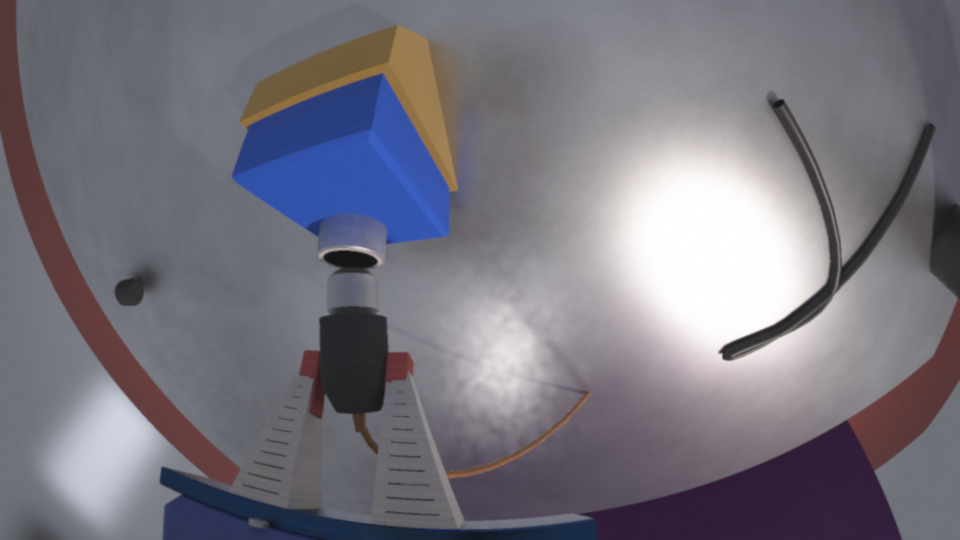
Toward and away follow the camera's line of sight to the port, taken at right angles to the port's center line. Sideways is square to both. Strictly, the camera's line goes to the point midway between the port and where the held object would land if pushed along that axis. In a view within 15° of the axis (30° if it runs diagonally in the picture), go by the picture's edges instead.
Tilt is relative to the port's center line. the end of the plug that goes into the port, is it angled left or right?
left
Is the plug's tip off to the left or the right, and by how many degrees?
The left, 4.1°
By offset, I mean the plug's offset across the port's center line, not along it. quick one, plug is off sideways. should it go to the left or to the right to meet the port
to the left
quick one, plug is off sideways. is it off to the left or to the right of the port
to the right
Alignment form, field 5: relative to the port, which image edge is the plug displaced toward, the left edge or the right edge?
Right edge
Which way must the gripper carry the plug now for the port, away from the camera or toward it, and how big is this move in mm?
Toward the camera, 7 mm.
